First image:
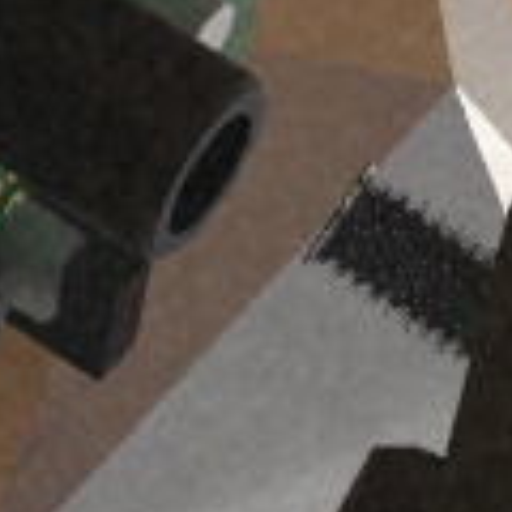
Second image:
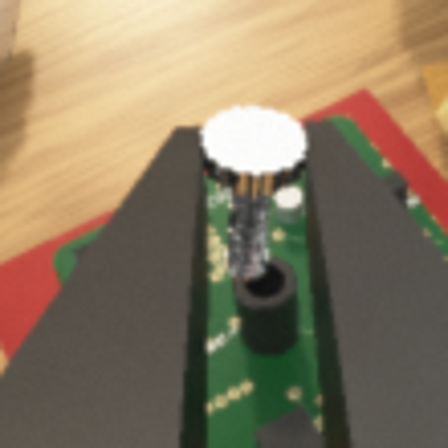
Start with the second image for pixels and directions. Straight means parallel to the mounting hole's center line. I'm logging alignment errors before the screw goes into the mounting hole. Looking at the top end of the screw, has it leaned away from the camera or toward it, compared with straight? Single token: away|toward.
away
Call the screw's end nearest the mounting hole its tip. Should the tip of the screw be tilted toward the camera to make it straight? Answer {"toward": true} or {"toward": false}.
{"toward": false}
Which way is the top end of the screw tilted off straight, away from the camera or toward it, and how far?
Away from the camera, 11.3 degrees
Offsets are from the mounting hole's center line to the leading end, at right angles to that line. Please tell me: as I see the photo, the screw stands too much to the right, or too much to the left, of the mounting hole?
Too much to the left
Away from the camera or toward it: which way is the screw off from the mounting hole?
toward
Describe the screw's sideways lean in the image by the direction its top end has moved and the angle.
Right, 8.1°
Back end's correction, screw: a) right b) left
b
